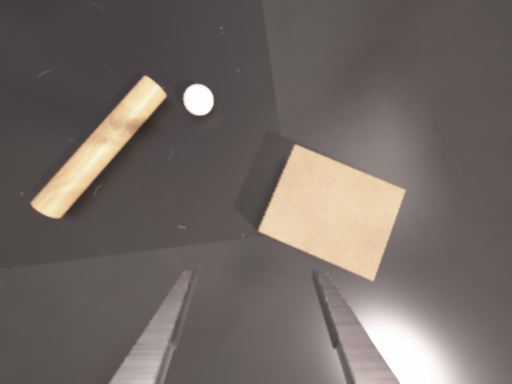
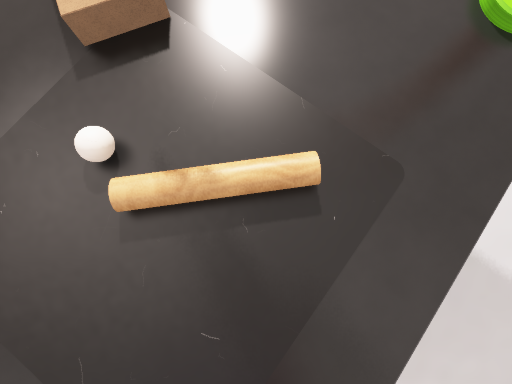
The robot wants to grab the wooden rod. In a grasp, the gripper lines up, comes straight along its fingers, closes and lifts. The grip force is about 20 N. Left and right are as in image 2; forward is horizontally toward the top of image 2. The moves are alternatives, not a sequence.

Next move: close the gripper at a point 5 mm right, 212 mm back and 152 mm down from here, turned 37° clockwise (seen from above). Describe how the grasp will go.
It slips out of the fingers as they lift.

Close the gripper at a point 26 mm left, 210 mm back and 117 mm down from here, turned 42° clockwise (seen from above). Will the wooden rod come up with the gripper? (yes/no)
no
